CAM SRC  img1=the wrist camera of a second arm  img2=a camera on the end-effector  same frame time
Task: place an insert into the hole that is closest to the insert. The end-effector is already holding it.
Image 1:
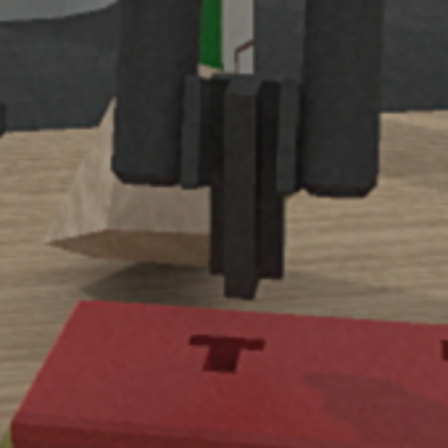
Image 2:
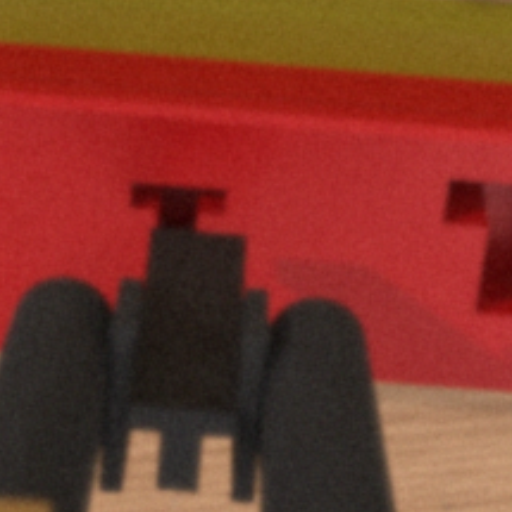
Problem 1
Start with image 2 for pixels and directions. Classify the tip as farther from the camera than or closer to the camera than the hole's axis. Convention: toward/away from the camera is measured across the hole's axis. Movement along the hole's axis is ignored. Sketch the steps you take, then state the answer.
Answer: Image 2: tip at (195, 269), hole at (176, 225)
Image 1: tip at (243, 283), hole at (223, 354)
Let g be the gap along the axis, d the offset away from image 2's camera, and s the offset to the right in image 2
s ≈ 2.5 mm
In image 2 it looks 4.2 mm out along the axis: 0.58 g + 0.82 d - 0.01 s = 4.2
In image 1 it looks 8.9 mm out along the axis: 0.89 g - 0.45 d - 0.08 s = 8.9
Solving: g = 9.5 mm, d = -1.5 mm
Final answer: Closer
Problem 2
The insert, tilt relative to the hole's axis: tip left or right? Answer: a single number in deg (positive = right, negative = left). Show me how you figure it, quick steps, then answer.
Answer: Tip at (195, 269)
20 mm back along its center line: (184, 399)
If it were straight, that would be at (182, 399)
The difference has a component of 2.6 px right
At about 10.94 px/mm, that's 2.6 / 10.94 = 0.2 mm
Its back end leans asin(0.2 / 20) = 1° that way, so its tip points left
Final answer: -1
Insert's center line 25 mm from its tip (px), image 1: (245, 98)
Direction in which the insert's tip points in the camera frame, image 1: [0.02, 0.97, 0.23]
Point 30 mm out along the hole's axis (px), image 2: (152, 413)
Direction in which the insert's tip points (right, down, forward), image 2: [0.02, -0.54, 0.84]
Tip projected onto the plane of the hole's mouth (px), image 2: (201, 216)
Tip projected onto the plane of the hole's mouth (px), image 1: (244, 350)
